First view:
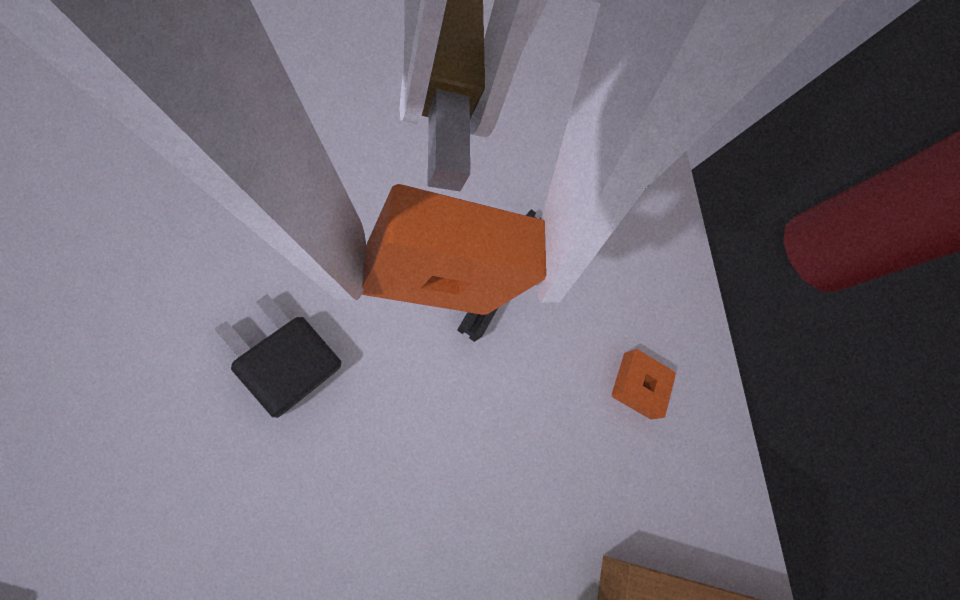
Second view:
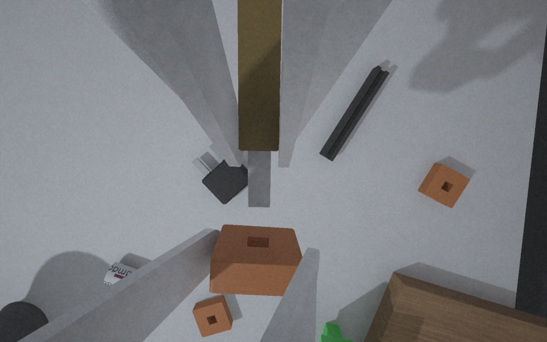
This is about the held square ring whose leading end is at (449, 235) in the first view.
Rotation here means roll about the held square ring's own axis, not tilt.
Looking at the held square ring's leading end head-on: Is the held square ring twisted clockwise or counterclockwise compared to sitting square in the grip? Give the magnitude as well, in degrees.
counterclockwise, 22°
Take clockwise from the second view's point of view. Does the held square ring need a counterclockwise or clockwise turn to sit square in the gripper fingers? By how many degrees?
clockwise, 22°
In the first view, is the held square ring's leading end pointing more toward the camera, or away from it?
away
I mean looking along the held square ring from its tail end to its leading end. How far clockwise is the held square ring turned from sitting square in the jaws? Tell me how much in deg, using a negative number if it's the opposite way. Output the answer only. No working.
22
